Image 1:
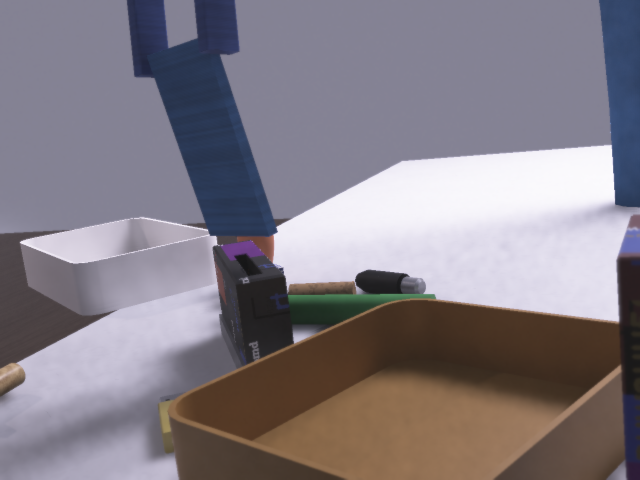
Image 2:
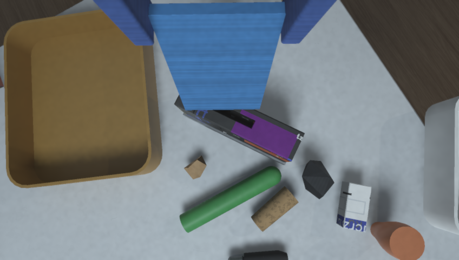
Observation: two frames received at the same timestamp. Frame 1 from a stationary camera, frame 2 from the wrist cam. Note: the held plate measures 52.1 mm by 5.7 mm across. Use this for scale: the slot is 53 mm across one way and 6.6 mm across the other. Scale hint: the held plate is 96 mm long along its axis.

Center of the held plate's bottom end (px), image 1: (242, 234)
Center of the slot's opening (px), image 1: (247, 263)
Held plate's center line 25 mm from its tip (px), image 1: (226, 187)
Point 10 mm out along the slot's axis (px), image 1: (244, 244)
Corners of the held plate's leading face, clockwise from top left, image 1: (209, 235), (218, 231), (278, 232), (269, 236)
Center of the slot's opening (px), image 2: (221, 109)
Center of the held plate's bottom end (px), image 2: (222, 106)
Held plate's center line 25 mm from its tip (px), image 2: (221, 90)
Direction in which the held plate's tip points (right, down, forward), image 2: [0.00, 0.30, 0.95]
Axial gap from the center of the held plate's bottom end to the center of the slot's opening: 14.8 mm
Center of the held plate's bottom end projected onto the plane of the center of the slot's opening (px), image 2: (224, 110)
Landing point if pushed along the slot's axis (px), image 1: (246, 263)
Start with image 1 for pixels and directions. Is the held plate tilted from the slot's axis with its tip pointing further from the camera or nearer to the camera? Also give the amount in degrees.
3° further
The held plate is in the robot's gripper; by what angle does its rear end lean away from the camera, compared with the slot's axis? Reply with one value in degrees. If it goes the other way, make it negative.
-3
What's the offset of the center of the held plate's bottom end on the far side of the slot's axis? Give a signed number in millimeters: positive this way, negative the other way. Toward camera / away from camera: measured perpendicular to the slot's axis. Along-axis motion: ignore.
1.9
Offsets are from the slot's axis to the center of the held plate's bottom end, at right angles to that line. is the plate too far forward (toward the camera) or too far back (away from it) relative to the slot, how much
too far back, 1.9 mm
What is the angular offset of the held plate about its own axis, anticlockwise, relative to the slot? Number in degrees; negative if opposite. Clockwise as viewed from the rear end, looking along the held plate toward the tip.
28
